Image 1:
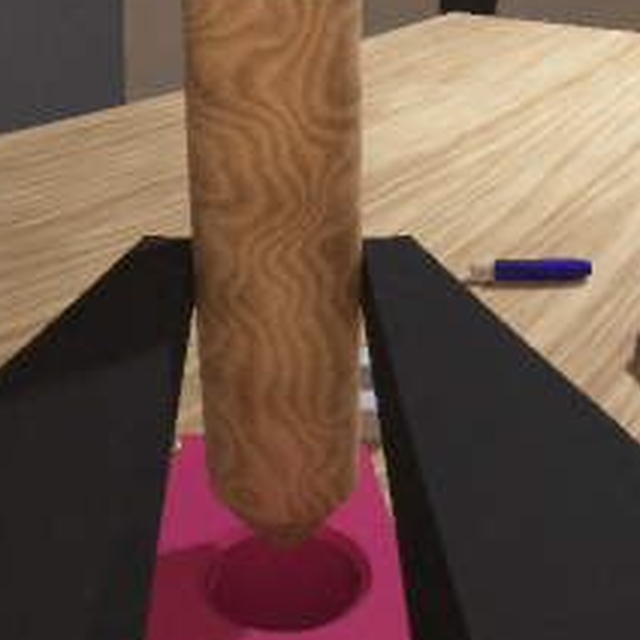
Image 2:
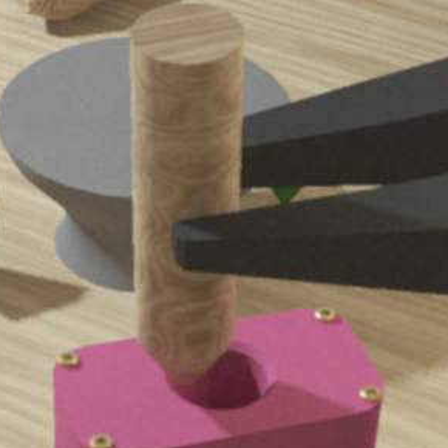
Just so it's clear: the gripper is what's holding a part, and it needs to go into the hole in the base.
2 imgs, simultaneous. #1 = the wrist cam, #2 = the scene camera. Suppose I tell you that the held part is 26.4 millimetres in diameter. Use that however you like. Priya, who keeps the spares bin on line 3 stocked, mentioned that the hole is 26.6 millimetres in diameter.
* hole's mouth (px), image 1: [283, 573]
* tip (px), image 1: [284, 535]
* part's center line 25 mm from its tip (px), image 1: [282, 435]
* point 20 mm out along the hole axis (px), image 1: [284, 496]
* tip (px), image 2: [184, 376]
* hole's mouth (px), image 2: [220, 373]
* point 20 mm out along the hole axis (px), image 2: [223, 315]
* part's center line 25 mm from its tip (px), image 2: [185, 304]
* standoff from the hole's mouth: 0 mm
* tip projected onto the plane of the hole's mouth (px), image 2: [184, 376]
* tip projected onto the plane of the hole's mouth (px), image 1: [284, 536]

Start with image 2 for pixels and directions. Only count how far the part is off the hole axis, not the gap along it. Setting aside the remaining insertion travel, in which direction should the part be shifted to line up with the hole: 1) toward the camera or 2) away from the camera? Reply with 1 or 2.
2

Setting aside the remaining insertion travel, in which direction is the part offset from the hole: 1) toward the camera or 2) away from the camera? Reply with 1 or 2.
1

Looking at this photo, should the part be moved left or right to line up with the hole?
It should be moved right.

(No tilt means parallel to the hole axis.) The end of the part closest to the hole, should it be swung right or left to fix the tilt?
It should be swung left.

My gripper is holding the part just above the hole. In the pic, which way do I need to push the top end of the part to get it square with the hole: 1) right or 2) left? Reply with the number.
1

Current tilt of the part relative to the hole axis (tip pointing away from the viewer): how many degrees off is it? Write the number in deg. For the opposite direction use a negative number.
1.7
